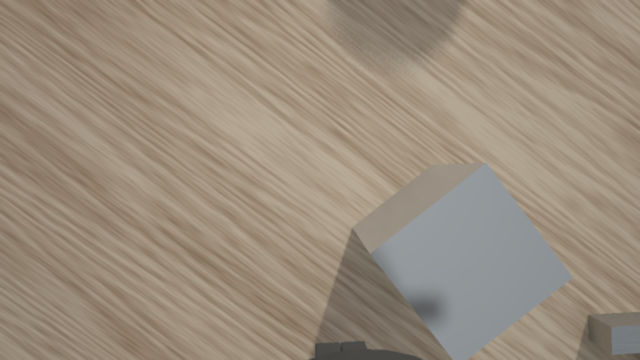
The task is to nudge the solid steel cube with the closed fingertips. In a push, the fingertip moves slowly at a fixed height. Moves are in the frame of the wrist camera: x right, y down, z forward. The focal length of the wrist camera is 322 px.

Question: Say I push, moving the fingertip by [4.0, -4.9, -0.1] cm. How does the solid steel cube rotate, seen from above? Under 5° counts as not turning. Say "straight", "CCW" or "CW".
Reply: CW
